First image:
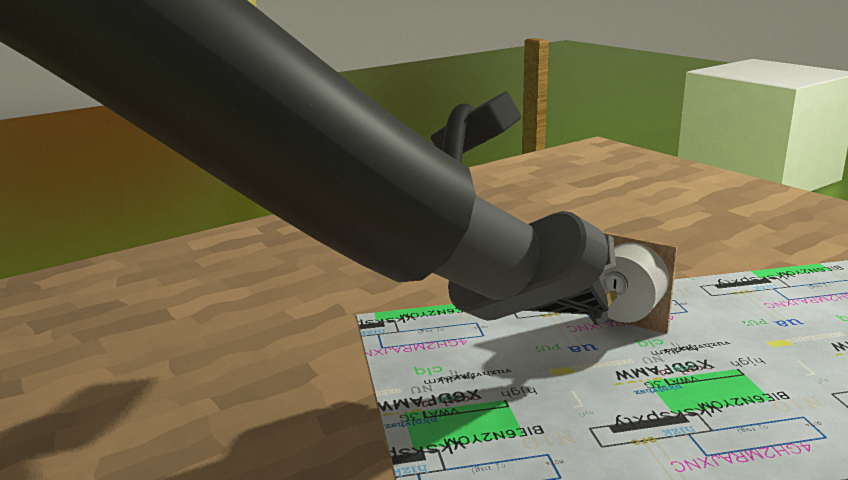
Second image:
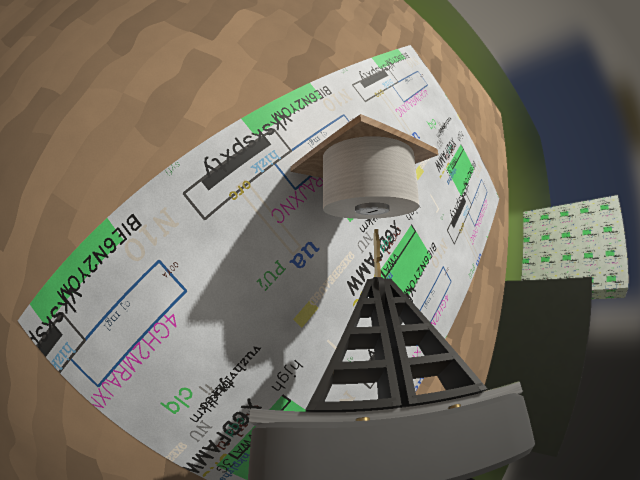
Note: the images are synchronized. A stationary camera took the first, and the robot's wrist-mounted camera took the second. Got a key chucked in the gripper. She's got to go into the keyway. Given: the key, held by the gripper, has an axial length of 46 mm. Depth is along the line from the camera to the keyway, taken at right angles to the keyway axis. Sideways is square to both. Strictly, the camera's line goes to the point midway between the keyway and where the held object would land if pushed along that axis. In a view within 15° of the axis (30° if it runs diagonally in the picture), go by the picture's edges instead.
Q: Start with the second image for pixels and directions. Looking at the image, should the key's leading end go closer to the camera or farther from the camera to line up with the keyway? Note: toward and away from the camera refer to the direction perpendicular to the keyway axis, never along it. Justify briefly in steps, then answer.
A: The second image: tip at (376, 229), keyway at (372, 211)
The first image: tip at (615, 291), keyway at (615, 283)
Let g be the gap along the axis, d the offset away from the second image's camera, and s the offset to the right in the second image
s ≈ 1.7 mm
In the second image it looks 9.8 mm out along the axis: 0.98 g + 0.22 d = 9.8
In the first image it looks 4.1 mm across the axis (right is positive): 0.98 d + 0.21 s = 4.1
Solving: g = 9.1 mm, d = 3.8 mm
So: closer
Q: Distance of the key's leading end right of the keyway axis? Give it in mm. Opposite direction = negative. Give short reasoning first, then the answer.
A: Tip at (376, 229), keyway at (372, 211)
Gap along the axis ≈ 9.2 mm
Pushed straight in, it lands at (375, 212)
Its miss has a component of 3.0 px right
Scale that way ≈ 1.81 px/mm
Offset = 3.0 / 1.81 = 1.7 mm
So: 1.7
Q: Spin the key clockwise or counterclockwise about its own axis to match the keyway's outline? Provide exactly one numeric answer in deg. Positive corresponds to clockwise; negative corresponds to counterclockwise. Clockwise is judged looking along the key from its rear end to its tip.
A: 31
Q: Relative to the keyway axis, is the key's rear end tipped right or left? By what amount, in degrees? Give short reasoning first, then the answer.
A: Tip at (376, 229)
20 mm back along its center line: (377, 265)
If it were straight, that would be at (377, 265)
The difference has a component of 0.4 px right
At about 1.83 px/mm, that's 0.4 / 1.83 = 0.2 mm
Its rear end leans asin(0.2 / 20) = 1° that way, so its tip points left
So: 1° right
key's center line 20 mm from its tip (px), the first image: (605, 301)
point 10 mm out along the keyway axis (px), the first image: (610, 288)
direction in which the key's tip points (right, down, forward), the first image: [0.55, -0.31, 0.77]
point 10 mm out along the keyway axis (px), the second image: (373, 229)
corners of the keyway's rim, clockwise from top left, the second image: (366, 212), (376, 209), (378, 210), (369, 213)
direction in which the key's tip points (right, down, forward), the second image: [-0.01, -0.99, 0.13]
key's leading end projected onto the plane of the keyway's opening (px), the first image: (619, 287)
